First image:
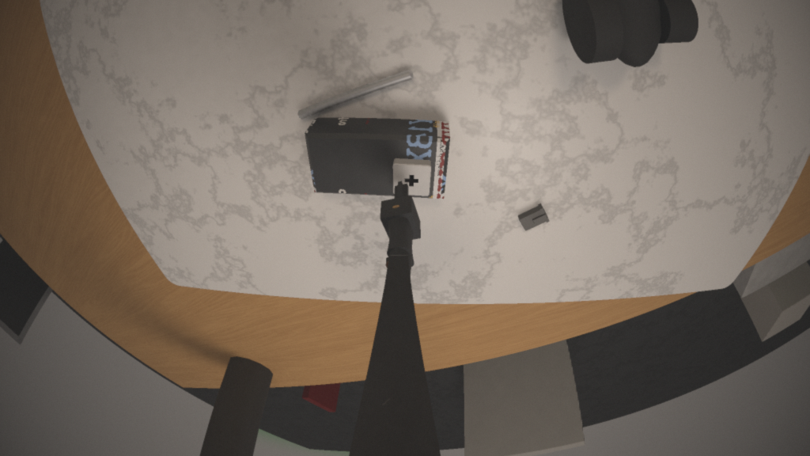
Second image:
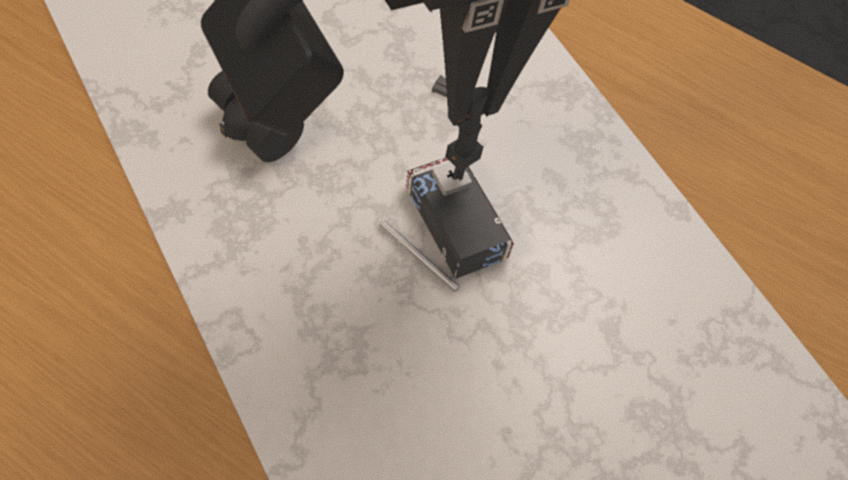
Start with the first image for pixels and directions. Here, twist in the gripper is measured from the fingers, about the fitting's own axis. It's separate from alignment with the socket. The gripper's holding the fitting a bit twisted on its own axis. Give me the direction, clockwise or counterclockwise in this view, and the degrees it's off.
Counterclockwise, 15°
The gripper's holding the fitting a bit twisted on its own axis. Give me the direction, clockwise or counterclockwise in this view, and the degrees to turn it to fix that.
Clockwise, 15°
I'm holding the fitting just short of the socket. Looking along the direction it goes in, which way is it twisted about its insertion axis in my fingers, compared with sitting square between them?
Counterclockwise
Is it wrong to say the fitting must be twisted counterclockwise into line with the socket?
Yes
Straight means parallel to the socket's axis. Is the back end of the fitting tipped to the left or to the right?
right
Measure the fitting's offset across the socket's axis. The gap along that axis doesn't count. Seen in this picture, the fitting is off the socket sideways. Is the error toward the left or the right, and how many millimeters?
Toward the left, 4 mm
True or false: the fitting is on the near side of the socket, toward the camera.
False
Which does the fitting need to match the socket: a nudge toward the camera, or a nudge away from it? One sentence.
It needs a nudge toward the camera.
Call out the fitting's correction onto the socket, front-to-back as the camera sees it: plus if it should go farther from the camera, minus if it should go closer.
-2 mm
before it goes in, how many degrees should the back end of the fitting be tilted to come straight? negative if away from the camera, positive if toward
+4°
